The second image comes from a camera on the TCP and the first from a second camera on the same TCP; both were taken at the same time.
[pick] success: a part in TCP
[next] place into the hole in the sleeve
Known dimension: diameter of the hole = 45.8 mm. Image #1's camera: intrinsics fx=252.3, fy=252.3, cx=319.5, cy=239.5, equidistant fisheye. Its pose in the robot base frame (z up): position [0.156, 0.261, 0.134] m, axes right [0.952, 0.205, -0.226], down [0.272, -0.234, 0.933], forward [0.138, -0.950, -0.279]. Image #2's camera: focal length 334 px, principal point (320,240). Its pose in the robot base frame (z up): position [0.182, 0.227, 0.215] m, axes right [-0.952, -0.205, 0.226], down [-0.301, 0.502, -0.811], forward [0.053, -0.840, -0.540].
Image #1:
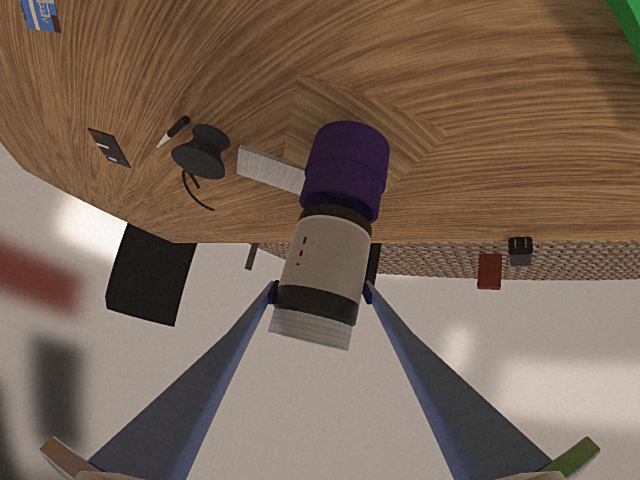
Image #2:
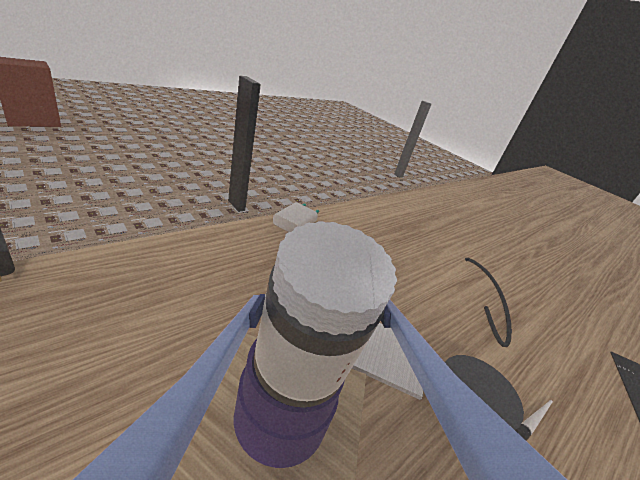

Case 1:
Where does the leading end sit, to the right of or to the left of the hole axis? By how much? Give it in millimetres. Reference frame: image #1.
0.5 mm right
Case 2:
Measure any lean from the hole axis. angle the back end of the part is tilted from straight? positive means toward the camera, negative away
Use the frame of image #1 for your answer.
+8°
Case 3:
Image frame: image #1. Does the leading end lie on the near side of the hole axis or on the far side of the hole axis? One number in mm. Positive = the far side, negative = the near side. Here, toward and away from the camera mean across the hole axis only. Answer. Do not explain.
-7.3
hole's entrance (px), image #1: (338,209)
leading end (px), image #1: (336,223)
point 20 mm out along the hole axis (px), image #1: (331,239)
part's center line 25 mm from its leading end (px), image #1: (326,262)
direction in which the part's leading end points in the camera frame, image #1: [0.23, -0.88, 0.42]
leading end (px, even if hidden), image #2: (300,361)
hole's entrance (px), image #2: (297,363)
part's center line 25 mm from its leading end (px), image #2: (311,332)
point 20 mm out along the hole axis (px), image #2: (305,337)
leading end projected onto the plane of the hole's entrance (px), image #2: (295,375)
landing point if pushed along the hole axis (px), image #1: (340,205)
